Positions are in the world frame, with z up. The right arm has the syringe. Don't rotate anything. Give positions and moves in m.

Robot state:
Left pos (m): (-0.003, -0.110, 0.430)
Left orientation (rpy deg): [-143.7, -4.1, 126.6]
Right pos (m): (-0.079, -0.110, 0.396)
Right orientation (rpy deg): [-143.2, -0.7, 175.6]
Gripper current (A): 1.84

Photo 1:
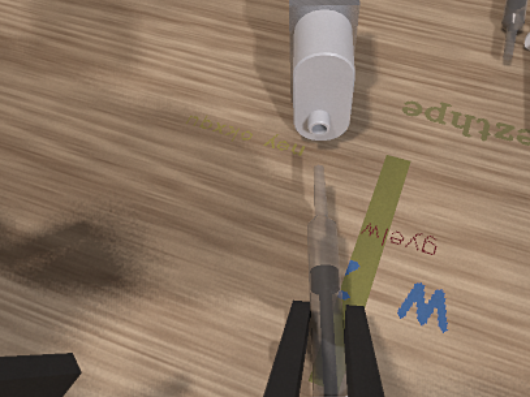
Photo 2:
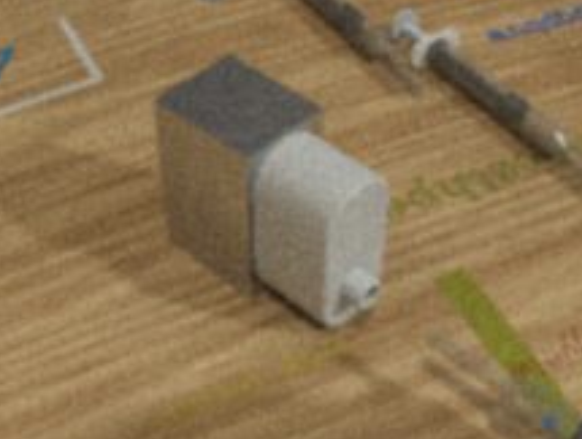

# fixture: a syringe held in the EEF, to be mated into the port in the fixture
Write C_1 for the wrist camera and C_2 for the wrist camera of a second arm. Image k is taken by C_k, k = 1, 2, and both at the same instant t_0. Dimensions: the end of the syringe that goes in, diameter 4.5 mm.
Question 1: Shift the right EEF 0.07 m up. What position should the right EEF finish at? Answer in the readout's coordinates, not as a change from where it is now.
(-0.079, -0.110, 0.466)
